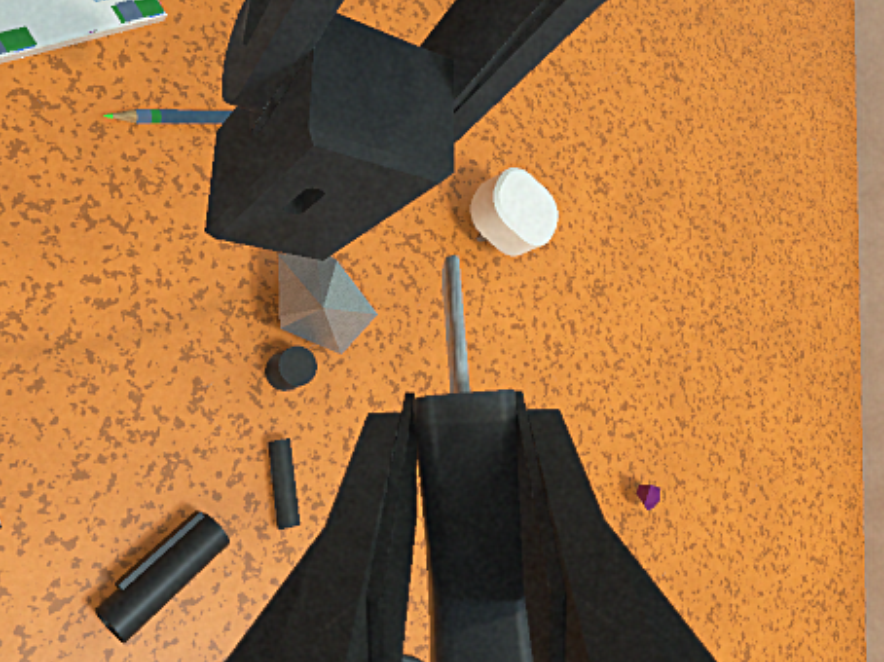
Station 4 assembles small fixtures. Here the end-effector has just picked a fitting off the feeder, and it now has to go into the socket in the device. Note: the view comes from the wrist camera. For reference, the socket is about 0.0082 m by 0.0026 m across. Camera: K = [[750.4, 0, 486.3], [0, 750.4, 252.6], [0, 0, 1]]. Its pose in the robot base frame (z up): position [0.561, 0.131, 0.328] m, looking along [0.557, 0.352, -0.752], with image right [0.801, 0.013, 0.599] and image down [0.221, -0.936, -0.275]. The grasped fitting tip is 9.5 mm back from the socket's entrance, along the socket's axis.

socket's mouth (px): (303, 201)
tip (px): (449, 264)
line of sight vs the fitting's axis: 74°
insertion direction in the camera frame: [-0.02, -0.93, 0.35]
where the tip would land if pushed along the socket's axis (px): (449, 186)
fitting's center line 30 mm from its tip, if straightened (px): (452, 555)
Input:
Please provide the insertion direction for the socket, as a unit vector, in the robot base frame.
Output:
[-0.03, 1.00, -0.02]
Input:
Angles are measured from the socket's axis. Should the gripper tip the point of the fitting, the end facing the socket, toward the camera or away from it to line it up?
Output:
Away from it
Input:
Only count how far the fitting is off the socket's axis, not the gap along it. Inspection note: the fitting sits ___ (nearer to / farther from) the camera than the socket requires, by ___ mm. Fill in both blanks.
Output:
Nearer to, 5.7 mm
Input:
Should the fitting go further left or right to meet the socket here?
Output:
left
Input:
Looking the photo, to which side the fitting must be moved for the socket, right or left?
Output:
Left
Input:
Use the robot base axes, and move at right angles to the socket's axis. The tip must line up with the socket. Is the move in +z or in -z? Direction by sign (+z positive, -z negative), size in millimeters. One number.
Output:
-13.0
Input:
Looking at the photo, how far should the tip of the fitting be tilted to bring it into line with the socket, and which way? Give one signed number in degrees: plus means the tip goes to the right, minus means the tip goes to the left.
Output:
4°
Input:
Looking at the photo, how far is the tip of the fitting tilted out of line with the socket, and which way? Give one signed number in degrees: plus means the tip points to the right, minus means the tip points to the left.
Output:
-4°
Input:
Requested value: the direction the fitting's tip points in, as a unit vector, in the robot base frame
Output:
[-0.12, 0.99, -0.01]
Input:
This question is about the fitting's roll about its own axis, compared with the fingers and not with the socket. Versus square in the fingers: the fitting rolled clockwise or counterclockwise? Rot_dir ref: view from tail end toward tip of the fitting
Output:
clockwise
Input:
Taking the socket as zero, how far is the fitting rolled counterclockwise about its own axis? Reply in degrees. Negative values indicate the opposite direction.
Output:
30
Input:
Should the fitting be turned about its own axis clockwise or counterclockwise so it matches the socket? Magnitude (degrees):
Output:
clockwise, 30°
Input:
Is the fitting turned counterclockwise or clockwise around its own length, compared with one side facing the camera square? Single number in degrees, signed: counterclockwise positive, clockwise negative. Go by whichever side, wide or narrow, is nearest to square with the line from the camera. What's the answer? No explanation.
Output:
-6
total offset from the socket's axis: 17.8 mm
